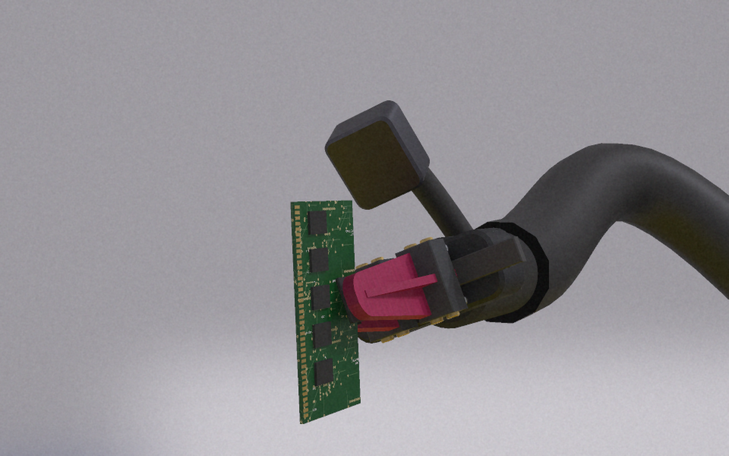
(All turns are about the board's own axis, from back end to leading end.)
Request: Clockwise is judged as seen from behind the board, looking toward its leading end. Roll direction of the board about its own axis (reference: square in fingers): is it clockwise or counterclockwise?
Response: Counterclockwise
